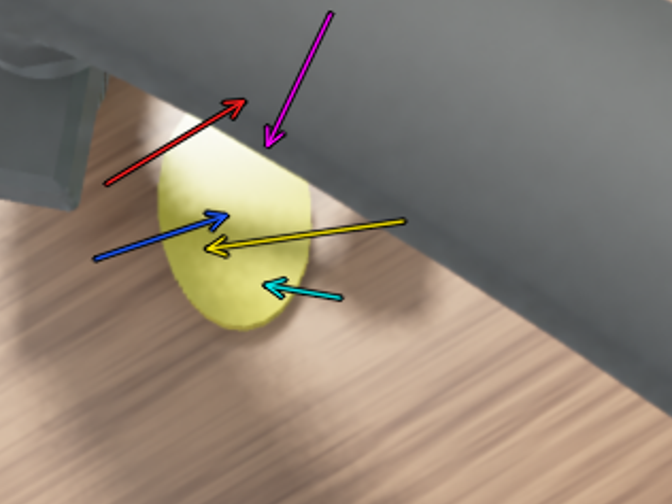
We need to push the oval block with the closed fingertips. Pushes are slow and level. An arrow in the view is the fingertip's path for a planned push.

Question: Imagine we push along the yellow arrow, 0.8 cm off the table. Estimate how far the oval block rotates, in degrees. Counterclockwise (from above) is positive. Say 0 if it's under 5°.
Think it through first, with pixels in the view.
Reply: The push goes from (403, 221) to (208, 248).
In the view, it goes mostly left.
The center of mass is at (235, 212).
The push's line passes below the center of mass.
Pushing left, below the center of mass, turns it clockwise.
Answer: -35
